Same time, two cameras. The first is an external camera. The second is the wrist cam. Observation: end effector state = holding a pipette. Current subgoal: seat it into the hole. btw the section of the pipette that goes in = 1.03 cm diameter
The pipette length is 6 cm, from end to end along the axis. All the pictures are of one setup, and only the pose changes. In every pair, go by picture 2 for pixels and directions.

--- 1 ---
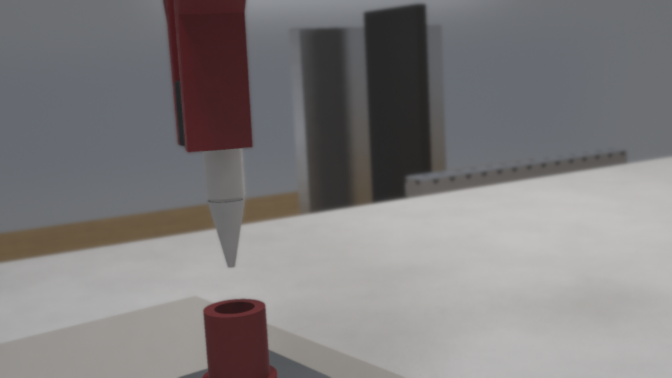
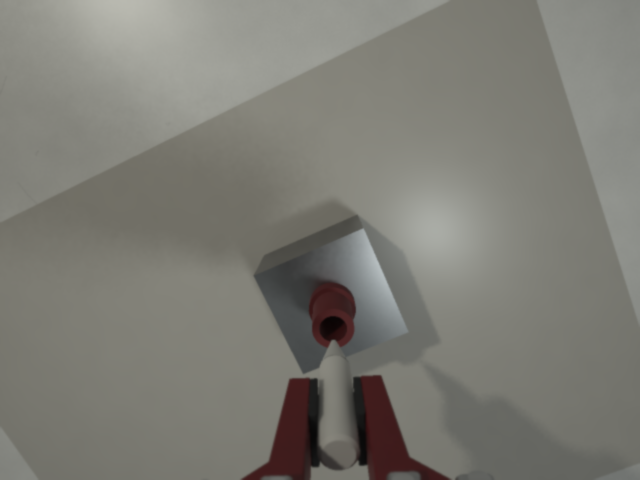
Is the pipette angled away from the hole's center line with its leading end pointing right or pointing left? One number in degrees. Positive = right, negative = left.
0
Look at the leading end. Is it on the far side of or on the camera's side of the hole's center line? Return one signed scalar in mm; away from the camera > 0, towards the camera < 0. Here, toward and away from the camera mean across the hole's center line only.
0.0
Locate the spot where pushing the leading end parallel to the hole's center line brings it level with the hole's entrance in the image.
(333, 328)
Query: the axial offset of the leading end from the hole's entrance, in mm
11.8 mm

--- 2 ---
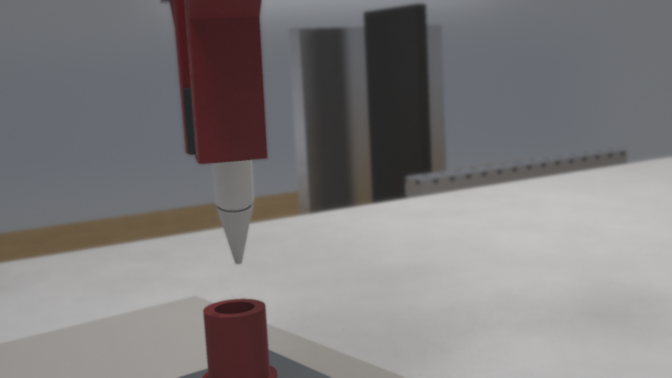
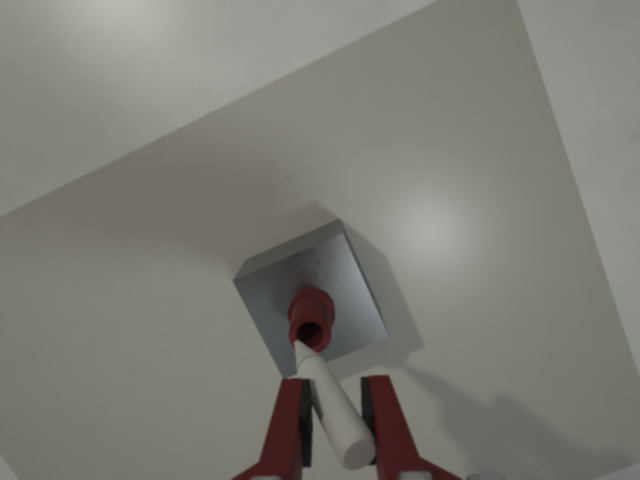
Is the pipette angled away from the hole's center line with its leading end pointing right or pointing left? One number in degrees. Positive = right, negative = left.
-19
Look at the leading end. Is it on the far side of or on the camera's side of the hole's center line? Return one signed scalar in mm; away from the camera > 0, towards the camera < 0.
-2.0
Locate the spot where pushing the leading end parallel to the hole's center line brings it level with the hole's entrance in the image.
(299, 329)
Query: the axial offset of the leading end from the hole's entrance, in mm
11.8 mm

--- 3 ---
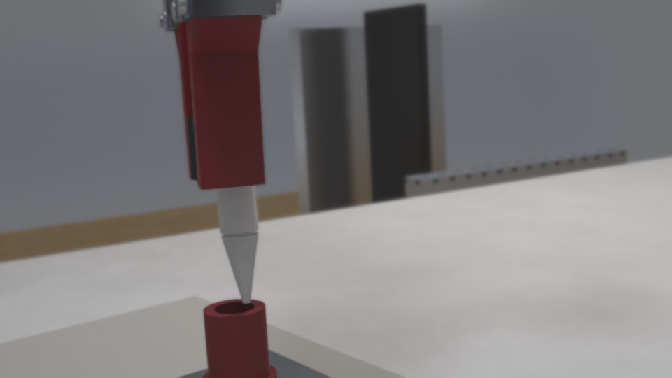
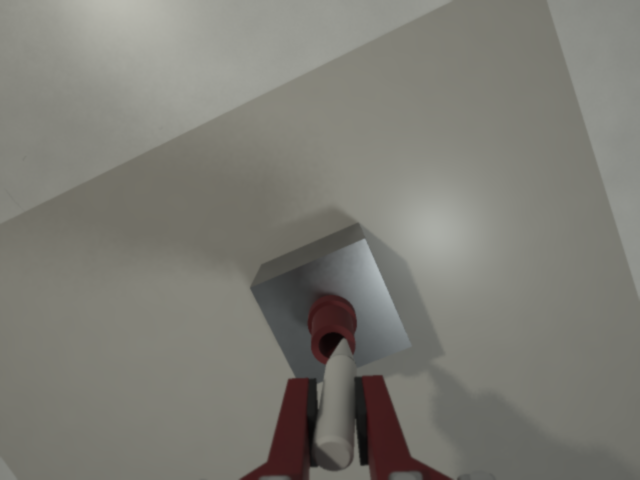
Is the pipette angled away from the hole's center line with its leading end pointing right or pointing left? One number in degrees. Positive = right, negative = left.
5
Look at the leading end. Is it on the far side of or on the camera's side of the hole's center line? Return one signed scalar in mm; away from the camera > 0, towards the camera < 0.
-2.8
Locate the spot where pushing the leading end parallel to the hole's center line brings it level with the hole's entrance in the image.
(343, 338)
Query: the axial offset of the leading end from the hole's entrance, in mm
2.2 mm

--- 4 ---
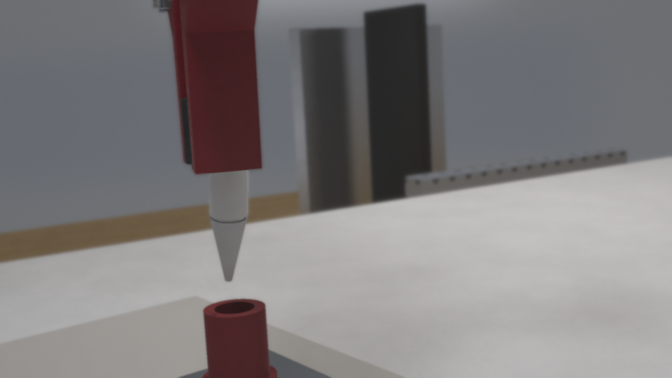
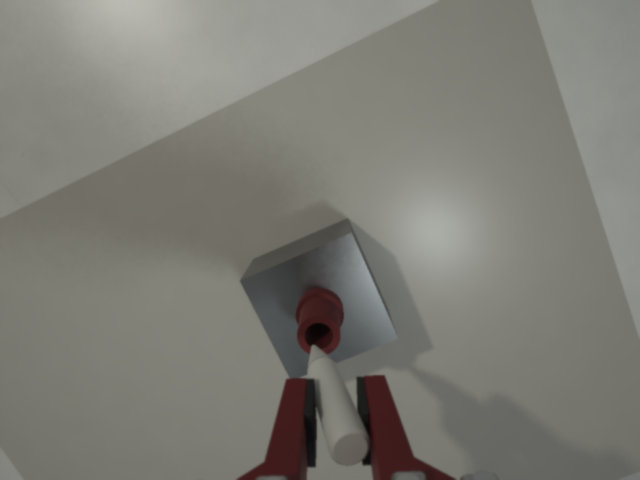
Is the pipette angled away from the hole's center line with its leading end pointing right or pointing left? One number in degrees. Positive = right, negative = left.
-10
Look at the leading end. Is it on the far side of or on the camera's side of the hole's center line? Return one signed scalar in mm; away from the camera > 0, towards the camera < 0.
1.0
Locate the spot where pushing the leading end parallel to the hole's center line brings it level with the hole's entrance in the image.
(314, 338)
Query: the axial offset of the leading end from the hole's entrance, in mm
7.7 mm
